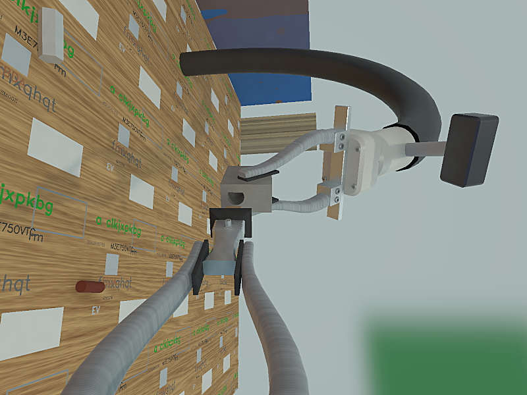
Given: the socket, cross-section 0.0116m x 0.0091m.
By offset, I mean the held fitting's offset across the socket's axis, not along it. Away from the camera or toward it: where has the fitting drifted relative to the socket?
Away from it
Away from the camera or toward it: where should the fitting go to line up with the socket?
Toward it
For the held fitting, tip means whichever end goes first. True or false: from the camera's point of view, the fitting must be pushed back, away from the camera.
False
